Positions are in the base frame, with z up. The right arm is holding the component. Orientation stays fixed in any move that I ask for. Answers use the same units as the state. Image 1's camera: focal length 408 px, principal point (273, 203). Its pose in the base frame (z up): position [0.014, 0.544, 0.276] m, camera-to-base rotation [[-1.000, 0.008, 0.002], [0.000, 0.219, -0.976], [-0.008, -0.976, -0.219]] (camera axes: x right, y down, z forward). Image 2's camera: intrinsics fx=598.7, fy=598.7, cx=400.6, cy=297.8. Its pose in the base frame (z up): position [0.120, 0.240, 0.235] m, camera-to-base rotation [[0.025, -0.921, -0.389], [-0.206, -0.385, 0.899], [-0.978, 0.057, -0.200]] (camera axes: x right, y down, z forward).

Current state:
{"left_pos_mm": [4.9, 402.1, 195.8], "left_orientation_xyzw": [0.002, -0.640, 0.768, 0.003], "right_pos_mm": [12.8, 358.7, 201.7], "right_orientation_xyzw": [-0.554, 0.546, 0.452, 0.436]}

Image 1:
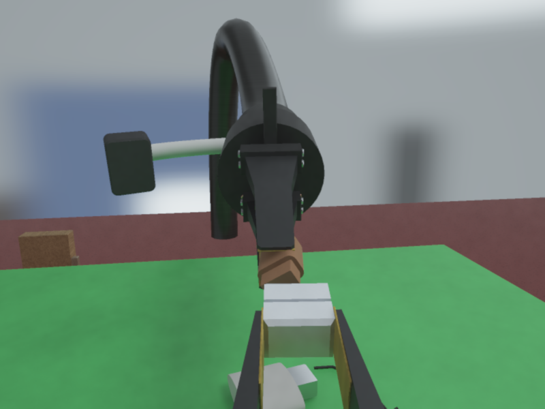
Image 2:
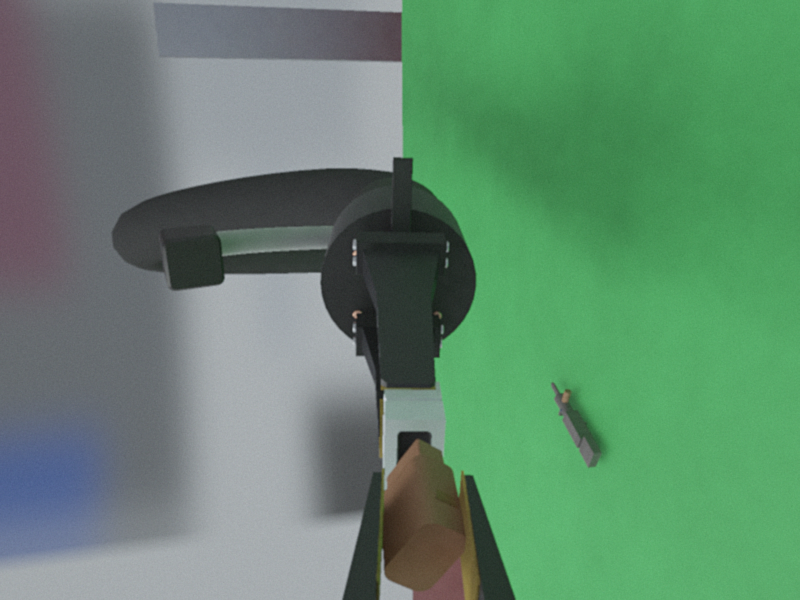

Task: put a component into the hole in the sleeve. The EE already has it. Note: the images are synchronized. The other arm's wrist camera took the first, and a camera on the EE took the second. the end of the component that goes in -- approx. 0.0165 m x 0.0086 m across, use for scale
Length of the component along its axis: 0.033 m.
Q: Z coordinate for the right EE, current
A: 201.7 mm
